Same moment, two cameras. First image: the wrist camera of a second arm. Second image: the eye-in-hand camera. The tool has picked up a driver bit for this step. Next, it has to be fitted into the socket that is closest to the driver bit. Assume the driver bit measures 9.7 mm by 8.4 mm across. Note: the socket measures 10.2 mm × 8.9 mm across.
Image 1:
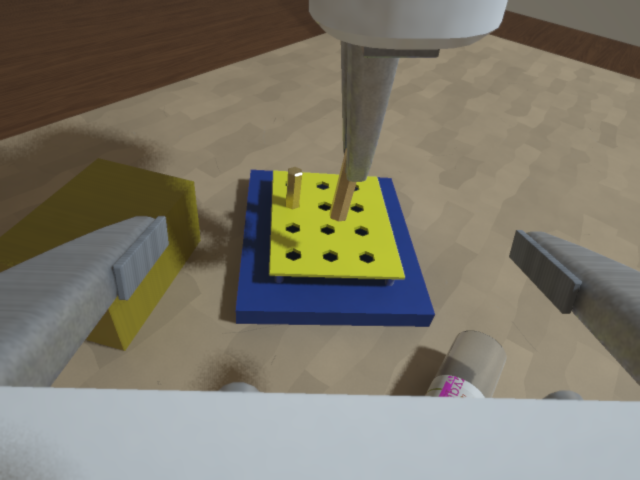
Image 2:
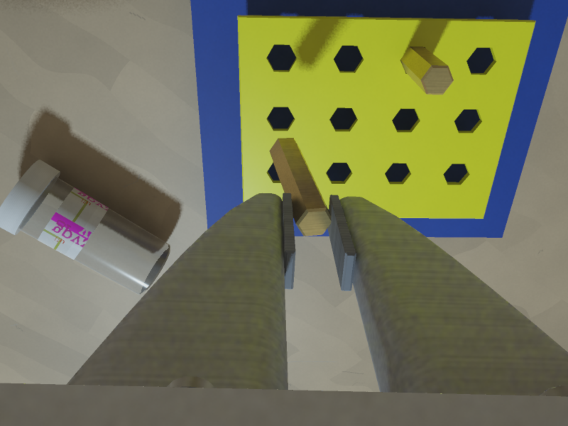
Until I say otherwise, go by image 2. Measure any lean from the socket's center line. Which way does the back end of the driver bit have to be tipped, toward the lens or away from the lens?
Toward the lens
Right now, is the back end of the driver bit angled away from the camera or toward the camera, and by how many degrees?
Away from the camera, 7 degrees
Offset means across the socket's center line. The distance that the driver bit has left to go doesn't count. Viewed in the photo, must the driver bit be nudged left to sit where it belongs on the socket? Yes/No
Yes
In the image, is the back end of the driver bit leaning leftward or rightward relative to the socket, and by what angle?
Rightward, 11°
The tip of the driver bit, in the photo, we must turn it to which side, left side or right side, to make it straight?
right
